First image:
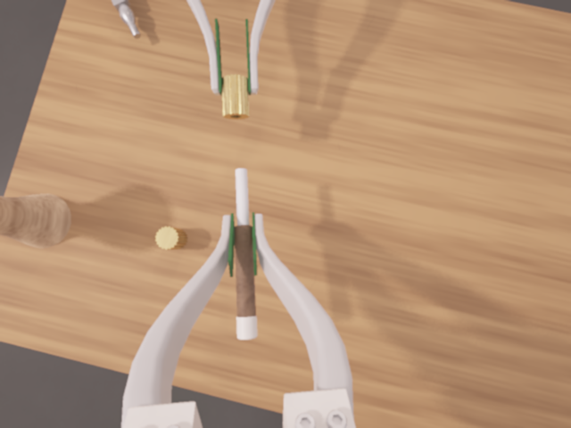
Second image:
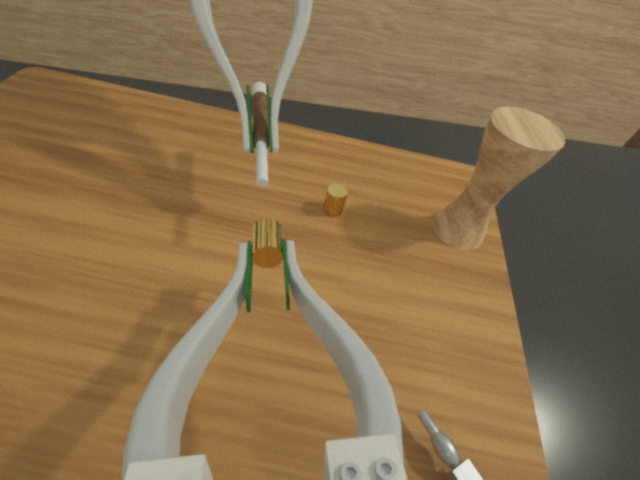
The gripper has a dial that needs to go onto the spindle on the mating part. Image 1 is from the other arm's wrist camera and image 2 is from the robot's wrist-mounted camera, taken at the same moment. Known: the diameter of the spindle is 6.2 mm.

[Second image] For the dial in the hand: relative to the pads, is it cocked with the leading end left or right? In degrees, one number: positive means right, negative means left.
1
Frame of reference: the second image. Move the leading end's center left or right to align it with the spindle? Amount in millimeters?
1.8 mm left
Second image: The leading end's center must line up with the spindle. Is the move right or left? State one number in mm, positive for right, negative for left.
-1.8
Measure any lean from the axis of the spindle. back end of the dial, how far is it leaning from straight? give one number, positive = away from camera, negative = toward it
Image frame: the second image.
-14°
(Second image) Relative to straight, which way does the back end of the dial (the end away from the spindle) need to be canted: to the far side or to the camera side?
Far side
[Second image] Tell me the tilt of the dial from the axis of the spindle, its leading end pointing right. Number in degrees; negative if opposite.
1
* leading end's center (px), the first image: (236, 116)
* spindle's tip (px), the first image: (241, 170)
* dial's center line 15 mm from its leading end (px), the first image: (235, 89)
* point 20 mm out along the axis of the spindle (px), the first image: (240, 135)
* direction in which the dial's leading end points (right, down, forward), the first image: [0.03, 1.00, 0.06]
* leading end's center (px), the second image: (267, 229)
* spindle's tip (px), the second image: (262, 183)
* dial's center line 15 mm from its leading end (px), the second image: (267, 249)
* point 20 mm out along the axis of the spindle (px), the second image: (263, 211)
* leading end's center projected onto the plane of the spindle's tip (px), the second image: (265, 182)
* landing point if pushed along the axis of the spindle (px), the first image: (237, 170)
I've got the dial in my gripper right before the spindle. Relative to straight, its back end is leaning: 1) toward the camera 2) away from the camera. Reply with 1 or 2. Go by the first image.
1
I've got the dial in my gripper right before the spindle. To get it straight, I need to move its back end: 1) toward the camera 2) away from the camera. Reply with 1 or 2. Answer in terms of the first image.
2
